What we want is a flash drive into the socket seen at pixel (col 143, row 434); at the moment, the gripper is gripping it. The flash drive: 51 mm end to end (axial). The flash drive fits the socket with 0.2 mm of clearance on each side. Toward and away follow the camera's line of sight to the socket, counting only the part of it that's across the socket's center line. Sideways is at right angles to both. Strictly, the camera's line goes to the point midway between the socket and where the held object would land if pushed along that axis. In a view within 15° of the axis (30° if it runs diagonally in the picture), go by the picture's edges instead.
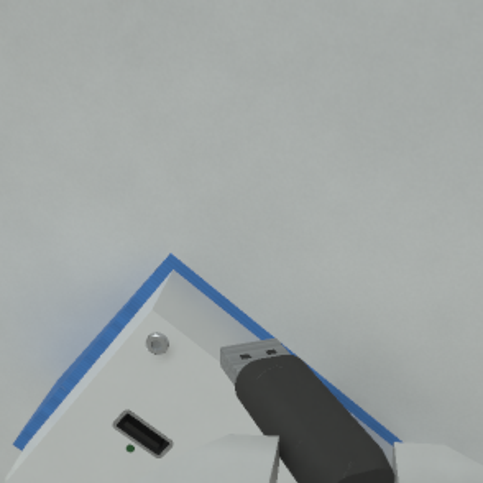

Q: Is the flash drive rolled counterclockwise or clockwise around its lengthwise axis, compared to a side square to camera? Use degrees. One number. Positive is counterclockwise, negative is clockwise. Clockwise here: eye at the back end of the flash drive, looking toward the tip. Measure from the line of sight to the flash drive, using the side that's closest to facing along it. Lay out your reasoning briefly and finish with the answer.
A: Across its tip, its midline runs from (219, 357) to (276, 347)
Square to the camera, that would run from (225, 370) to (272, 333)
So it's rolled about 33° clockwise
Final answer: -33
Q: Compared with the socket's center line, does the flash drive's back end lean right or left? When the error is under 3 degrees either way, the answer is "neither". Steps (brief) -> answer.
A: Tip at (248, 352)
30 mm back along its center line: (308, 427)
If it were straight, that would be at (227, 432)
The difference has a component of 74.7 px right
At about 5.85 px/mm, that's 74.7 / 5.85 = 12.8 mm
Its back end leans asin(12.8 / 30) = 25° that way, so its tip points left
Final answer: Right
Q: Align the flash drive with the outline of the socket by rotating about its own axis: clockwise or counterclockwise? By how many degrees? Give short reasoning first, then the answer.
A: Across its tip, its midline runs from (219, 357) to (276, 347)
Matched to the socket, that would run from (226, 338) to (270, 365)
So it's rolled about 40° counterclockwise
Final answer: Clockwise, 40 degrees
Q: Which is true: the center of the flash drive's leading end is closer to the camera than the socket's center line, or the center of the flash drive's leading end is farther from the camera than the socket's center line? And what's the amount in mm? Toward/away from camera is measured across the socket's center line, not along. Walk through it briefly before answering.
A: Tip at (248, 352), socket at (143, 434)
Gap along the axis ≈ 14.5 mm
Pushed straight in, it lands at (256, 321)
Its miss has a component of 144.3 px closer to the camera
Scale that way ≈ 3.82 px/mm
Offset = 144.3 / 3.82 = 37.8 mm
Final answer: Closer, 37.8 mm
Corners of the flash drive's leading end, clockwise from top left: (219, 346), (276, 337), (276, 357), (220, 367)
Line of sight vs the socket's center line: 35 degrees
